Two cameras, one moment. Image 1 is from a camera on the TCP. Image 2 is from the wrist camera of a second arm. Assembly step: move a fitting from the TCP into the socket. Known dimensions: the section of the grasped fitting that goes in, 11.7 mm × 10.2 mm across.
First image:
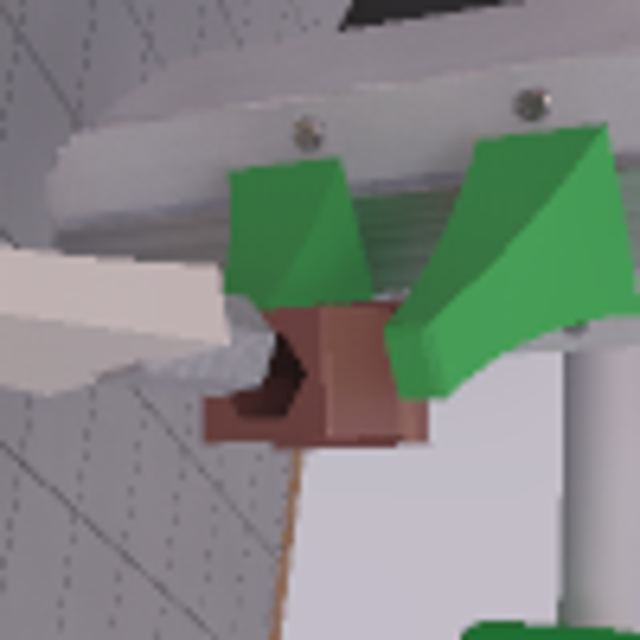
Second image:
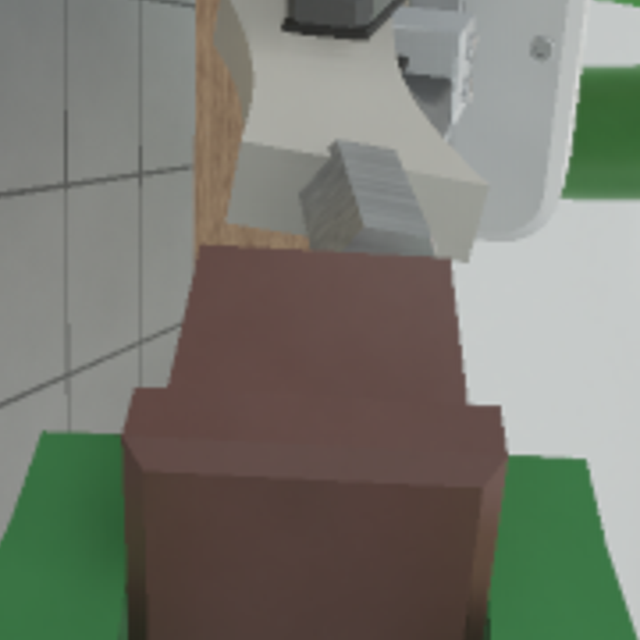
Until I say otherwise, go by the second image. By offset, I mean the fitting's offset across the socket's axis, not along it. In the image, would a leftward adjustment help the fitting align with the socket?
Yes
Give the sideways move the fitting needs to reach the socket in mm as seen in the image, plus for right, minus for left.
-5 mm
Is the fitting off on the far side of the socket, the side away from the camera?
Yes
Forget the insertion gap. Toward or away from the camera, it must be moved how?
Toward the camera
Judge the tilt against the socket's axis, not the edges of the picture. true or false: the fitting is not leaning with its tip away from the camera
true
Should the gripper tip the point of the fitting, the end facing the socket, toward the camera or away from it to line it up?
Away from it
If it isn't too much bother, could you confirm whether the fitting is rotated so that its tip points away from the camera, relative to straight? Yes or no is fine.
No
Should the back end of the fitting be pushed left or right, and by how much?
Right, 6.5°
